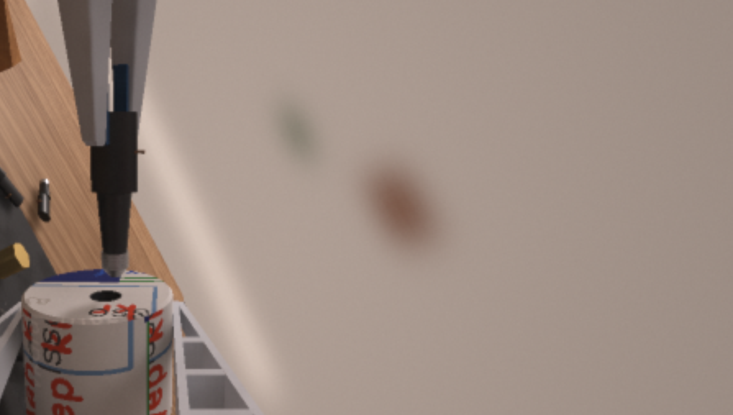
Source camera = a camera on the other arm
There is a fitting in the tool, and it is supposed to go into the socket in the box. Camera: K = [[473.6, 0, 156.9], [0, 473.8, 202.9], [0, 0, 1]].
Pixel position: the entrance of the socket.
(105, 295)
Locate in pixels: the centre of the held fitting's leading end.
(115, 275)
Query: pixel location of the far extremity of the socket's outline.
(105, 290)
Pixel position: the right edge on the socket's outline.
(121, 295)
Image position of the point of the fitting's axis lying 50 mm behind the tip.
(113, 122)
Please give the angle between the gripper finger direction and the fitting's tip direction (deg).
0°
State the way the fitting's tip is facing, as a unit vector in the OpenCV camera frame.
[0.00, 0.99, 0.17]
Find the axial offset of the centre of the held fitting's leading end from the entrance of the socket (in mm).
6.2 mm
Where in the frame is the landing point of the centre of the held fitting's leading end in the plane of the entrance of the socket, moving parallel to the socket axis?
(115, 293)
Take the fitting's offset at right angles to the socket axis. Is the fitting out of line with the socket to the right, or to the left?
right
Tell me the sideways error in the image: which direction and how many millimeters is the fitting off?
Right, 3.2 mm
